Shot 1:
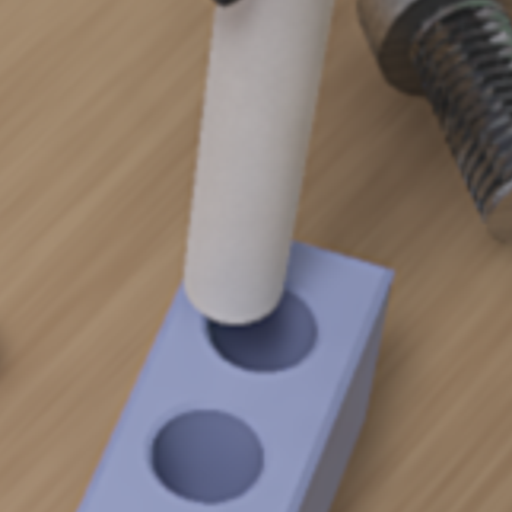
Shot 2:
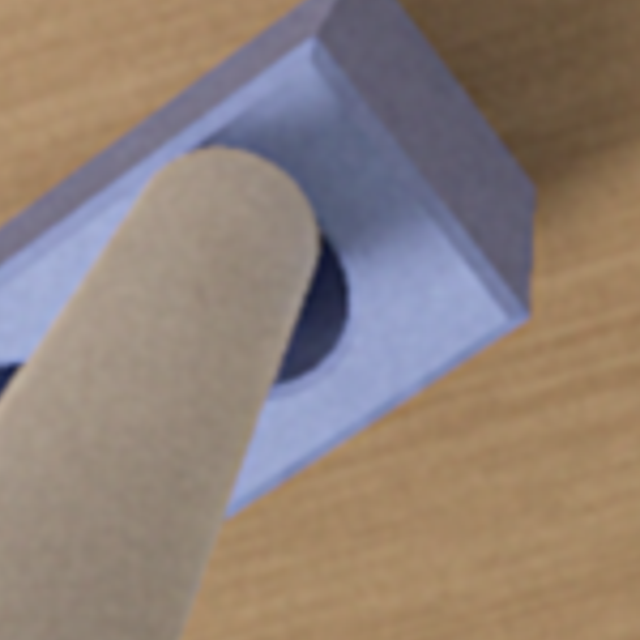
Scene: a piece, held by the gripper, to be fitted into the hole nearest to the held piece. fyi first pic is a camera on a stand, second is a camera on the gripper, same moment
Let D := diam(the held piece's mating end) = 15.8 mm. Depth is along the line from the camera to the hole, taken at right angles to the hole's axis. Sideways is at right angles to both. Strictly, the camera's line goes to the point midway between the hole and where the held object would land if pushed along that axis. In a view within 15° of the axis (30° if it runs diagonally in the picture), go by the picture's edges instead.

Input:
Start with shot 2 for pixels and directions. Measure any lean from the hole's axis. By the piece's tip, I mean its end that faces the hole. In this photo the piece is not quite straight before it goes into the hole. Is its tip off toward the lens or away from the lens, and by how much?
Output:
Toward the lens, 2°

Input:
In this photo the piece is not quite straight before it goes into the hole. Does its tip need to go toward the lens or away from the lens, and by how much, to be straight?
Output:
Away from the lens, 2°

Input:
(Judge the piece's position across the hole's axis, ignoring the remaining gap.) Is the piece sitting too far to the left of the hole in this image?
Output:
Yes

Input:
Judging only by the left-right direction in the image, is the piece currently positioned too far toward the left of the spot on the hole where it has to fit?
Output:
Yes

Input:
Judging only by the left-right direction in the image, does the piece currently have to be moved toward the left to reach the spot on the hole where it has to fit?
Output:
No

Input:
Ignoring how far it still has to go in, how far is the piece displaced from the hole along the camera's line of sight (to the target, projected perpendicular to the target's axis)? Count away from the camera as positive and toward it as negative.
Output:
-6 mm
